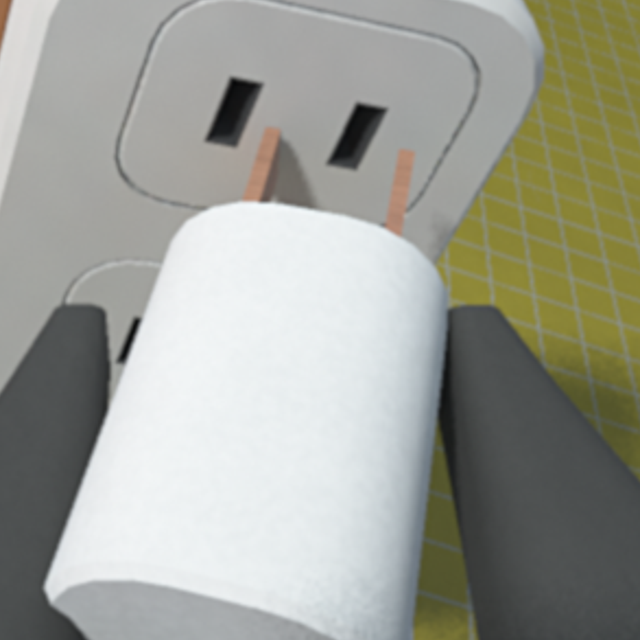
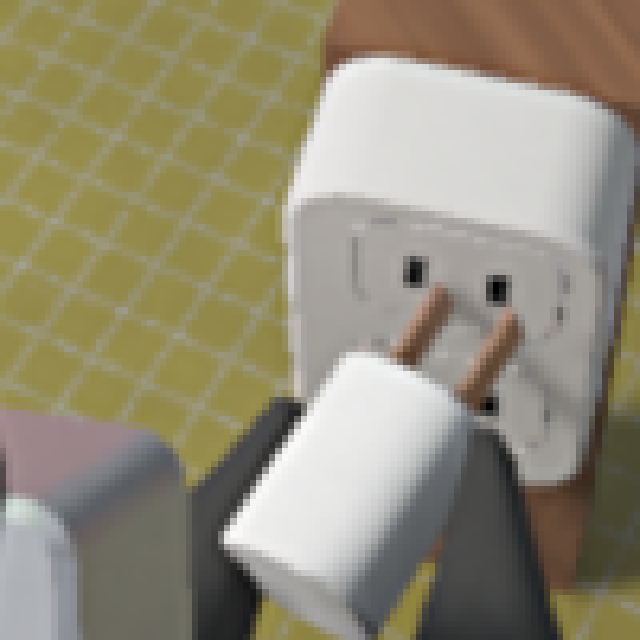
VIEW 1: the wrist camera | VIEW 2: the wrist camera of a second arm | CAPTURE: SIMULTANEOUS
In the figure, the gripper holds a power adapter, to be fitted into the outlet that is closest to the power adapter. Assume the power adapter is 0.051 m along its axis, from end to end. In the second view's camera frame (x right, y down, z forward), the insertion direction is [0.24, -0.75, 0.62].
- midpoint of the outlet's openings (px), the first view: [295, 125]
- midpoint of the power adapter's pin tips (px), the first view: [337, 160]
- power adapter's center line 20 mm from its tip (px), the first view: [299, 318]
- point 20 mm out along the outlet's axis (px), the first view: [330, 278]
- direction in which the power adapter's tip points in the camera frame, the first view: [0.26, -0.64, 0.72]
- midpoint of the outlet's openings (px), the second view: [457, 281]
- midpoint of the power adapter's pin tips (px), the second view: [482, 306]
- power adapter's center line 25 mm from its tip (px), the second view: [394, 442]
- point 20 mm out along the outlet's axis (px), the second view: [424, 395]
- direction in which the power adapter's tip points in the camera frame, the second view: [0.52, -0.73, 0.45]
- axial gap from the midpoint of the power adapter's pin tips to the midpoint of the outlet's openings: 2.4 mm
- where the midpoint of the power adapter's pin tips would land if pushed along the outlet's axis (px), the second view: [485, 293]
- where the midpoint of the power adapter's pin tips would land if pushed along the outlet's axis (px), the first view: [333, 144]

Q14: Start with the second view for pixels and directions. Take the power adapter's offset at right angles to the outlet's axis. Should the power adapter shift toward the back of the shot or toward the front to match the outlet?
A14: Toward the front

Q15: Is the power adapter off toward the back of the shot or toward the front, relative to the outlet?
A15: Toward the back

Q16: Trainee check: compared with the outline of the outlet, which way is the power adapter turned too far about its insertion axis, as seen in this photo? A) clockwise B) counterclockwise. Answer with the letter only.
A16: B

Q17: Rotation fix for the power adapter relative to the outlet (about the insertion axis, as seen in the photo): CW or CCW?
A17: CW

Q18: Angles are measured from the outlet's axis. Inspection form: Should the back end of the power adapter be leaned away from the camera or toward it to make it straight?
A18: The back end should be leaned 9.2° toward the camera.

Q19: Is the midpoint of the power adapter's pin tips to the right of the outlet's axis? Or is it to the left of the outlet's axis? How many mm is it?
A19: 4.6 mm right

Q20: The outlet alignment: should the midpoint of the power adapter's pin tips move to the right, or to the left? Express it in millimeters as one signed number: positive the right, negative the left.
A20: -4.6

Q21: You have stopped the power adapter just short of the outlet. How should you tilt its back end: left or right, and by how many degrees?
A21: Right, 16.3°

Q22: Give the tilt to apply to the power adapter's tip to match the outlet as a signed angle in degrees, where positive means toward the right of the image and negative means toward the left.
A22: -16.3°

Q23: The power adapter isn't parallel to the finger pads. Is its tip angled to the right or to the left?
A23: right

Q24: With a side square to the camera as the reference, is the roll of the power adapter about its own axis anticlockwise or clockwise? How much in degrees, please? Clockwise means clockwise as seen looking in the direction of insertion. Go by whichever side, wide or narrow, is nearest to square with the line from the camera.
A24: Can't tell exactly from this view: probably between 16.0 degrees anticlockwise and 46.0 degrees anticlockwise. A closer look or another angle would help.
